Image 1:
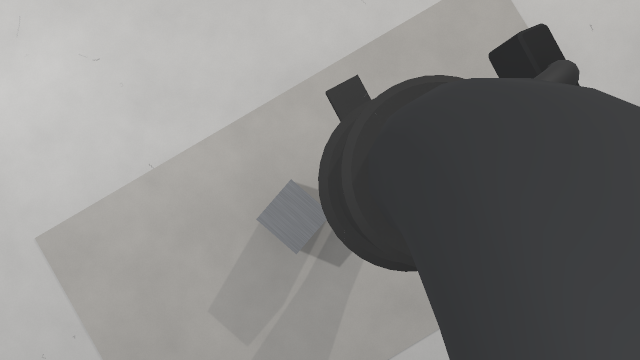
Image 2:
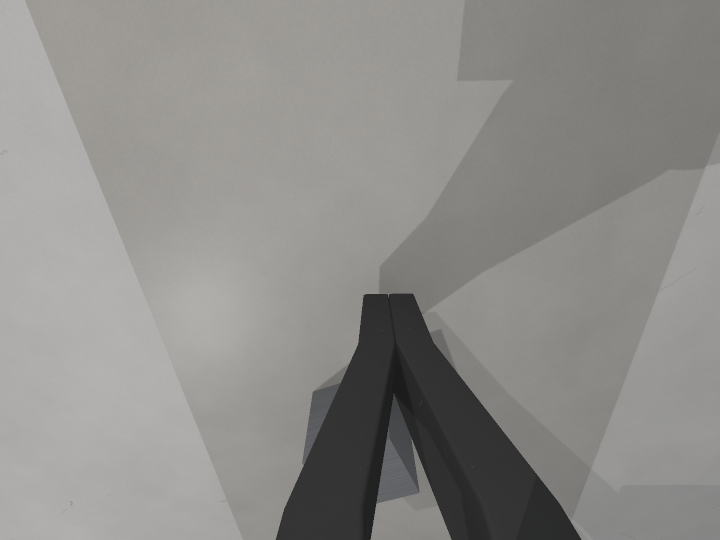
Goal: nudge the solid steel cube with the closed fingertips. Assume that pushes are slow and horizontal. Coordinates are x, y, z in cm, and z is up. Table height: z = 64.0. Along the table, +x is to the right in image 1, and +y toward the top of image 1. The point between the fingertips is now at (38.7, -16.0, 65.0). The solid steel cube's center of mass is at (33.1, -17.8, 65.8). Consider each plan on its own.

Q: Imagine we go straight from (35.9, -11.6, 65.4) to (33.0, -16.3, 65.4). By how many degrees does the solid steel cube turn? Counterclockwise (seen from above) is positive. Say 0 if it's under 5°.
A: 20

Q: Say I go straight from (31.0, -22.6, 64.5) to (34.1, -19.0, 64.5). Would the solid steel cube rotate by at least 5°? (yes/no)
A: yes

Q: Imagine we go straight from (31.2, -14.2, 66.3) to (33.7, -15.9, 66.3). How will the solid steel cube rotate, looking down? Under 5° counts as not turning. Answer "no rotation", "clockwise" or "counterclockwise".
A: clockwise
